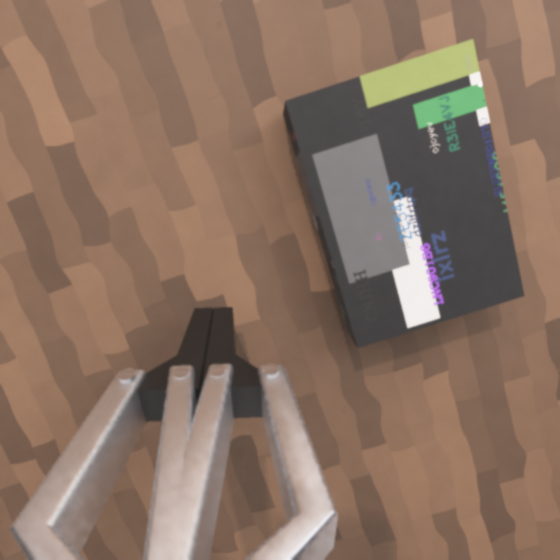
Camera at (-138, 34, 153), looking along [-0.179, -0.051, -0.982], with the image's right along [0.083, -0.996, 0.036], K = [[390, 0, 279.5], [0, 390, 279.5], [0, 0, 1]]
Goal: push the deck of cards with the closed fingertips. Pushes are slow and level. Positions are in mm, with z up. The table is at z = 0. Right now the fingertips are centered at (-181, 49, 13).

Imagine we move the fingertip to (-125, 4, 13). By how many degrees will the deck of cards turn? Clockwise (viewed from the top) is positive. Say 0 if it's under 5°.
14

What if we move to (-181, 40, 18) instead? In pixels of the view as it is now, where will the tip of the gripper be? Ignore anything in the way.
(240, 327)

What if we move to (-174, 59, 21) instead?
(184, 306)

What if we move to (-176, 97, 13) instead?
(83, 300)
